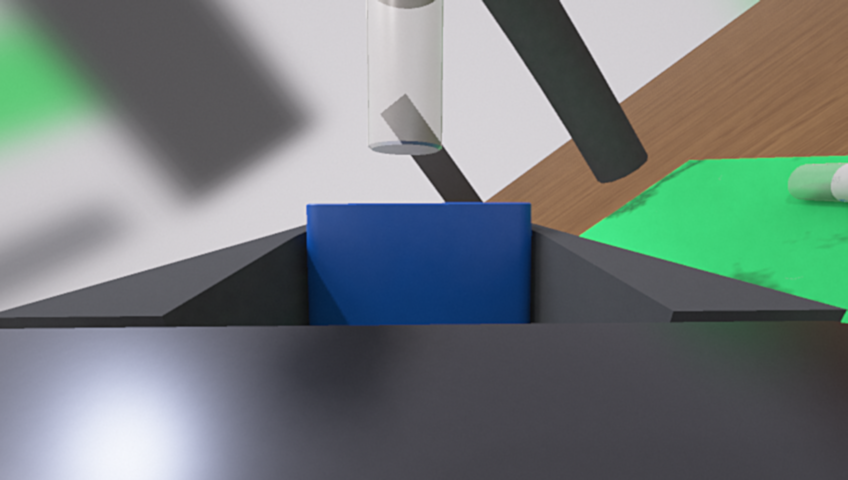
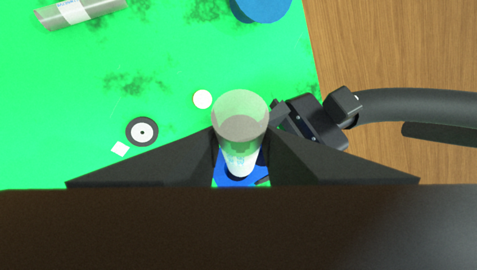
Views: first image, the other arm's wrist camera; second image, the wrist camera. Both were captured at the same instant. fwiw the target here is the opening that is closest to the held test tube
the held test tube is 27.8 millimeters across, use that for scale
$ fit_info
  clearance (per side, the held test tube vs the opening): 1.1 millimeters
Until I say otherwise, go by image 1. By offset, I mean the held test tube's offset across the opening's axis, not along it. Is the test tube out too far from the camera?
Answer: No
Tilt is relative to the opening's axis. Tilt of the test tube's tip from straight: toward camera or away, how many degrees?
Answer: Away, 2°
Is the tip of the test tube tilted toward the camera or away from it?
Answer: away
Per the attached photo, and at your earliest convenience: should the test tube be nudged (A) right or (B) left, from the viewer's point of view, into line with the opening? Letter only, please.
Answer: A
